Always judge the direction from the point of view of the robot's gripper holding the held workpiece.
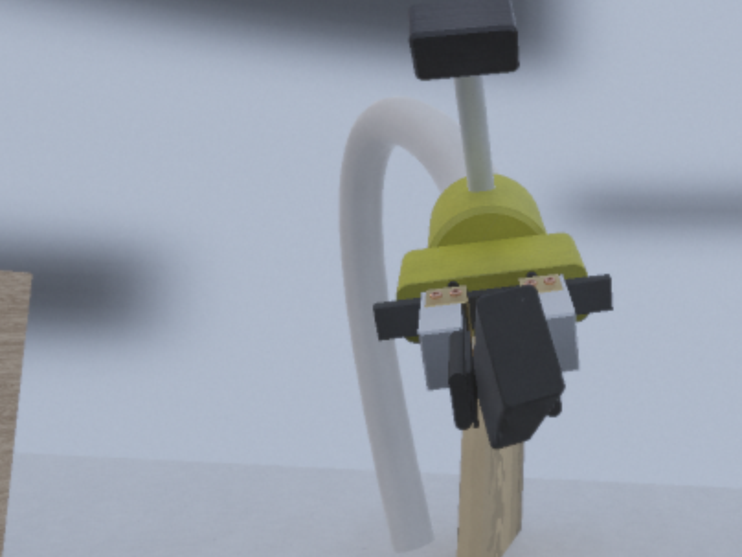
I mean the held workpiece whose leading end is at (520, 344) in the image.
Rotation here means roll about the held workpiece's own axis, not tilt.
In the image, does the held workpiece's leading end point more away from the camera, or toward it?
toward

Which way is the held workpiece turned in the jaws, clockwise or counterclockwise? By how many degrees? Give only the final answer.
clockwise, 8 degrees

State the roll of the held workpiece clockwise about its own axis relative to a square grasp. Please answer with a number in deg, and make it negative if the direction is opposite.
+8
